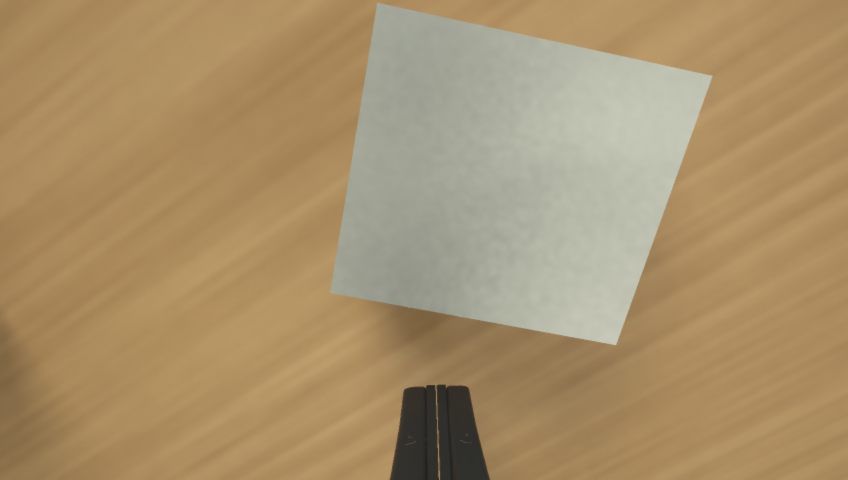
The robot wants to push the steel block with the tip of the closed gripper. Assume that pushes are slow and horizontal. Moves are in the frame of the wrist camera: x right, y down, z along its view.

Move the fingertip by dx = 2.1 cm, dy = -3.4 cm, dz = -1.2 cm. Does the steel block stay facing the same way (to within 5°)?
No

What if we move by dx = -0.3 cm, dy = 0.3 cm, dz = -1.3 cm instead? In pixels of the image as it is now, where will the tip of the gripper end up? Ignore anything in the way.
[421, 434]
